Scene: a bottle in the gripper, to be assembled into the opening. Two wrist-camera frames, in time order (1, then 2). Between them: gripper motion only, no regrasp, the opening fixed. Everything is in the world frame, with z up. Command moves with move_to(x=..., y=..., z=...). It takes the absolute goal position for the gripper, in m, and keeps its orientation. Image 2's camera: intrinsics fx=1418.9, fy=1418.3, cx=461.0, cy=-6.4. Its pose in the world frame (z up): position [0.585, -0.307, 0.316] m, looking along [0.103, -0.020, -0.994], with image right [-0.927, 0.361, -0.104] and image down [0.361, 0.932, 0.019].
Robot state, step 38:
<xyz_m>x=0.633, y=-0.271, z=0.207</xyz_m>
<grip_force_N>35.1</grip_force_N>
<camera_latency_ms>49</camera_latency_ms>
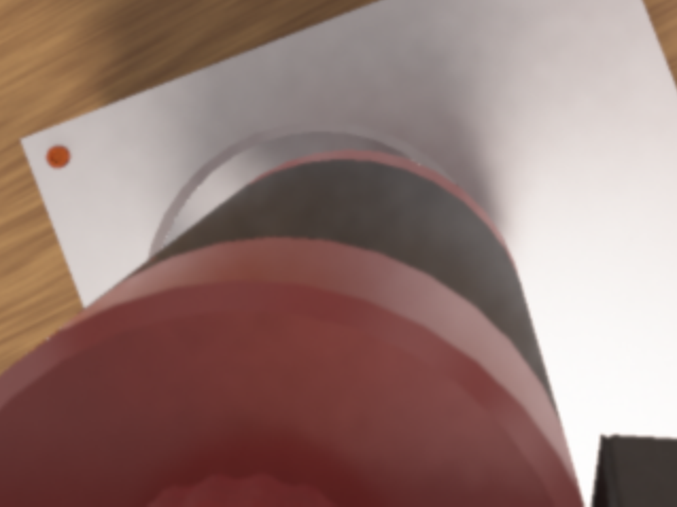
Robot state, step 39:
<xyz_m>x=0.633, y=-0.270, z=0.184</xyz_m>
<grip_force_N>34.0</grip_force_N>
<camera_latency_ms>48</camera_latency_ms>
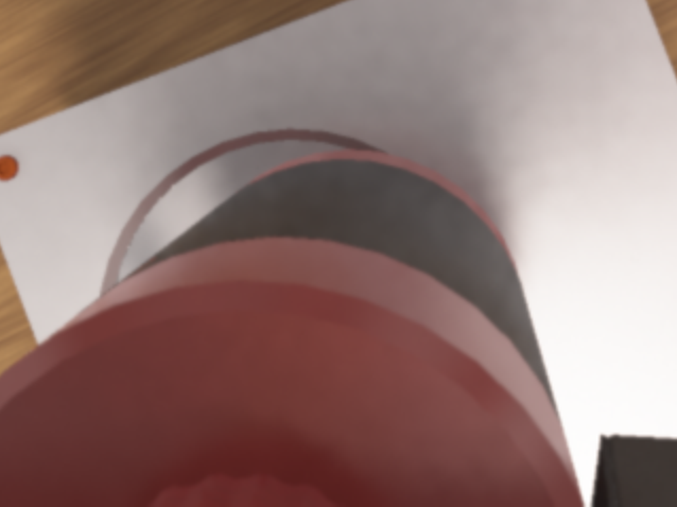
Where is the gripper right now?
x=0.633, y=-0.270, z=0.184
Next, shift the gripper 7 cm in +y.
move_to(x=0.633, y=-0.200, z=0.184)
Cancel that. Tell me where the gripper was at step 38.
x=0.633, y=-0.271, z=0.207
